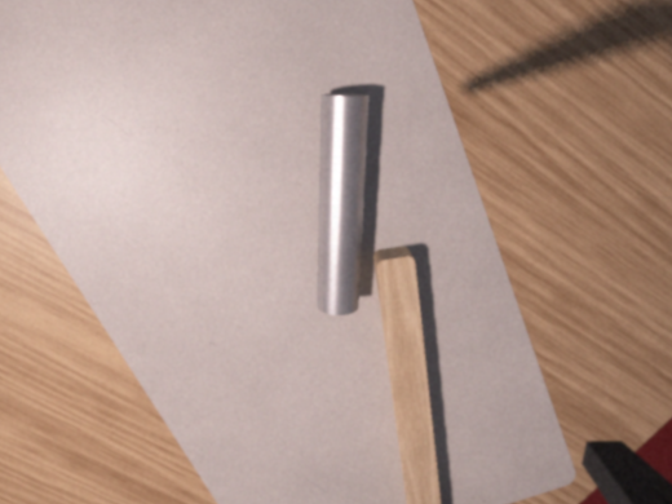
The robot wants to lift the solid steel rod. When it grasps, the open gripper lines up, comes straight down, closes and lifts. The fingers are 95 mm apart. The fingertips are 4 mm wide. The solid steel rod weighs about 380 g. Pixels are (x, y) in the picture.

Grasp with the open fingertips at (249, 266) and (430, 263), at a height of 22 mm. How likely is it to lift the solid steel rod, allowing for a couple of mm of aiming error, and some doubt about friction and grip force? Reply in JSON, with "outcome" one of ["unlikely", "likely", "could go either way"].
{"outcome": "unlikely"}
